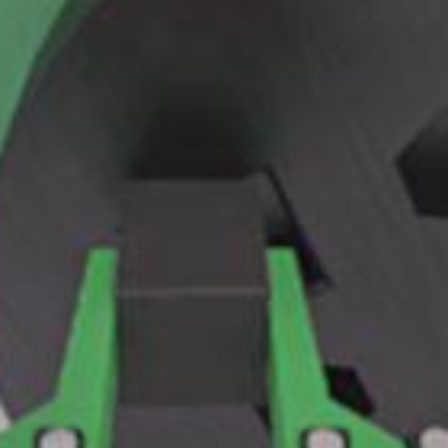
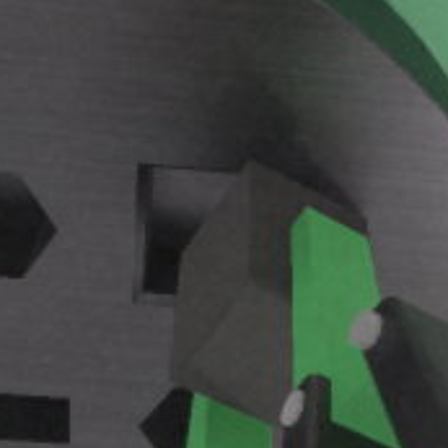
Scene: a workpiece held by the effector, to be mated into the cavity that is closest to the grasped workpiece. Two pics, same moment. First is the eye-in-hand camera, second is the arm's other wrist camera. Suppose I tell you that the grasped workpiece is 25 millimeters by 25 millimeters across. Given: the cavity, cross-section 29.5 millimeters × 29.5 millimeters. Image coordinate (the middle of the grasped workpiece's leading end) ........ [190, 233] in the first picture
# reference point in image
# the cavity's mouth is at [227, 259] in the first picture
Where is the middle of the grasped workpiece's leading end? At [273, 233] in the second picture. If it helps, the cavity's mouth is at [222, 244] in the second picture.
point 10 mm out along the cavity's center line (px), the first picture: [229, 292]
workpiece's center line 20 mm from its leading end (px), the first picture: [191, 300]
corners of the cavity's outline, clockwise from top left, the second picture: [146, 171], [309, 185], [291, 310], [141, 298]
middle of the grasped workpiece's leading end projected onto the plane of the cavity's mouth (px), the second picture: [273, 232]
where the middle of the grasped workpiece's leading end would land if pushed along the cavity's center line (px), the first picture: [190, 232]
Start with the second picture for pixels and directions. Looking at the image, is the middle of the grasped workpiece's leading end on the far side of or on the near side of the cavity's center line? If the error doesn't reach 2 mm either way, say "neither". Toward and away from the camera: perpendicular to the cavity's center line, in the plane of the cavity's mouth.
near side
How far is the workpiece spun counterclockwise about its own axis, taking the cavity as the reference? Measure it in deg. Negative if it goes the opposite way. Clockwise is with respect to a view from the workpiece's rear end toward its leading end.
-26
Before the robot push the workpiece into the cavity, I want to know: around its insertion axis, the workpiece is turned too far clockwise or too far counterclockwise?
Too far clockwise
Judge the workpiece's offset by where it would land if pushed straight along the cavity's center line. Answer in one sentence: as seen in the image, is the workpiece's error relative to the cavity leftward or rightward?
Its error is rightward.
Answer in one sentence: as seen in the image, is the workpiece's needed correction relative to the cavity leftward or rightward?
Its needed correction is leftward.
